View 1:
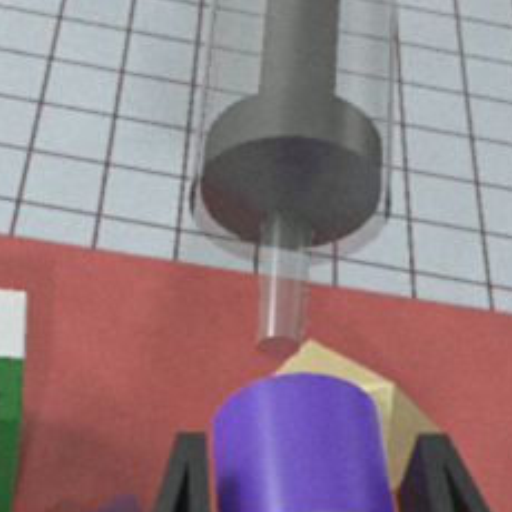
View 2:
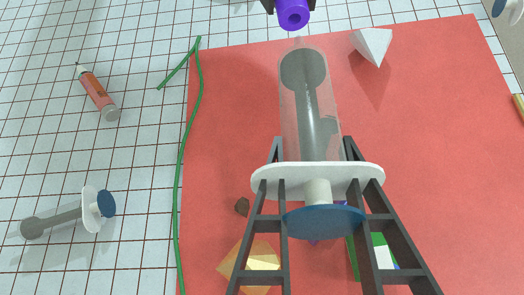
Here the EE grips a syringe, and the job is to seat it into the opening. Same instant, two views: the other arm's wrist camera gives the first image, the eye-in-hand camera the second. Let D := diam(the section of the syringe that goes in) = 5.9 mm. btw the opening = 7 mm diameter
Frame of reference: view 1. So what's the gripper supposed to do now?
Swing the syringe's rear end 8° left and 8° away from the camera, pivoting on its tip. Move the syringe 0.7 mm right and 2.1 mm towards the camera. Then guide it straight in.
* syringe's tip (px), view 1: [278, 347]
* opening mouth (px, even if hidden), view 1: [294, 423]
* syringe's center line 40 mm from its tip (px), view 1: [298, 71]
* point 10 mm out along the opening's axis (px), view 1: [286, 348]
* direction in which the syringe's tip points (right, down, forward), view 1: [-0.11, 0.89, -0.43]
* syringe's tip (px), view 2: [298, 39]
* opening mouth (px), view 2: [294, 19]
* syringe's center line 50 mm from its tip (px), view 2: [307, 113]
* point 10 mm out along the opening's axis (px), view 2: [297, 33]
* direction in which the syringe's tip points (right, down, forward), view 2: [0.00, -0.82, 0.58]
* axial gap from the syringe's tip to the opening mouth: 12.0 mm
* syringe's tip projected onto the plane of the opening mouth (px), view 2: [294, 22]
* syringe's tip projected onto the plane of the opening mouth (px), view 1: [288, 436]
